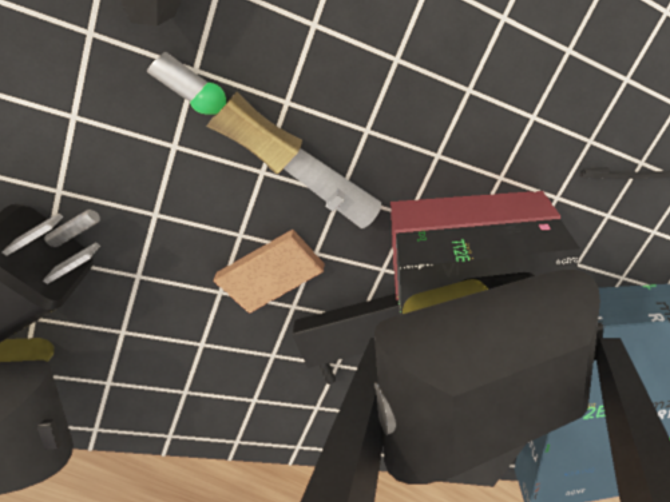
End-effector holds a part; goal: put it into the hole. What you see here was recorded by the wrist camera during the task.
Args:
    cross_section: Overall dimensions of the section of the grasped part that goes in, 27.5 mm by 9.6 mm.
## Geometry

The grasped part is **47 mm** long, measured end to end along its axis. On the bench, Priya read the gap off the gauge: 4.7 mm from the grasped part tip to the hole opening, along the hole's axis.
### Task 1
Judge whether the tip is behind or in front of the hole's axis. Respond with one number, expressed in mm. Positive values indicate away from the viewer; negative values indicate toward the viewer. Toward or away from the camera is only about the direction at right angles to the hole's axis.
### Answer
-6.5
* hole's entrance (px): (496, 287)

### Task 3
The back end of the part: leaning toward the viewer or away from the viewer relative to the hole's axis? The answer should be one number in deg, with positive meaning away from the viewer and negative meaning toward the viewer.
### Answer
-3

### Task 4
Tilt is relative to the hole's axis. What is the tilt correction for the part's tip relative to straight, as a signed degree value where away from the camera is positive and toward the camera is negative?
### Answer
-3°

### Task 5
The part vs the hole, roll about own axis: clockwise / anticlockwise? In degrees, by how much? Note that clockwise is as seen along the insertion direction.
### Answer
clockwise, 1 degree

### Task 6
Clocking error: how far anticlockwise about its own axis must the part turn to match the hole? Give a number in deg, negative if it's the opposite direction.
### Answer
1
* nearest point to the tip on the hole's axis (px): (499, 297)
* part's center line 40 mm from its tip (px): (508, 387)
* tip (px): (443, 299)
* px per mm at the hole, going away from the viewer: 2.3
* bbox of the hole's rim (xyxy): [454, 272, 536, 302]

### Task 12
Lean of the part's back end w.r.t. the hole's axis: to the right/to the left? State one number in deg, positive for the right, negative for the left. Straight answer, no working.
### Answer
16

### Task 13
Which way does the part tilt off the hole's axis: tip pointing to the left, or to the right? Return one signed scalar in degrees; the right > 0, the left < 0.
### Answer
-16

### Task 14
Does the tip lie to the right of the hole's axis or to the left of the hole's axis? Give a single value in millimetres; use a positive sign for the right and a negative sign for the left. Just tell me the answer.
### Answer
-17.0

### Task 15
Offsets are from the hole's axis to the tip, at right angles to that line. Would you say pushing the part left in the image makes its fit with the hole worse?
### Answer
Yes
